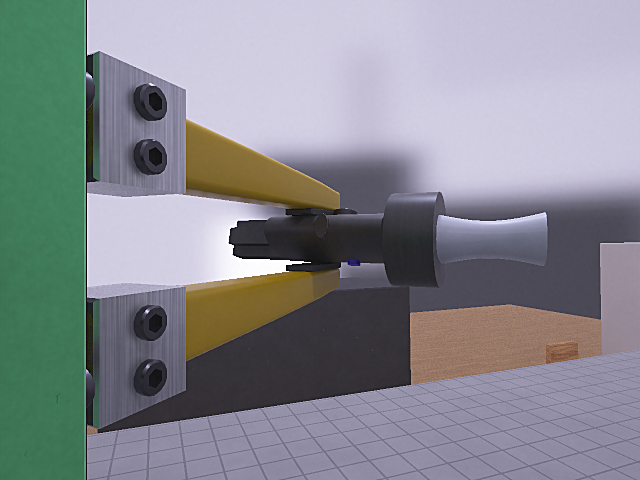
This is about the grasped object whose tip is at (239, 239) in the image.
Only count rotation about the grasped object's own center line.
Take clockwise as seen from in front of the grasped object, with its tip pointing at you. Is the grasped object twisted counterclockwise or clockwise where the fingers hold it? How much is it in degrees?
counterclockwise, 14 degrees
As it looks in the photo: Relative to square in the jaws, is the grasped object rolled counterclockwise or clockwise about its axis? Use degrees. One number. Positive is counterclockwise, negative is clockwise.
-14
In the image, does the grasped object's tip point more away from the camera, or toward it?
away
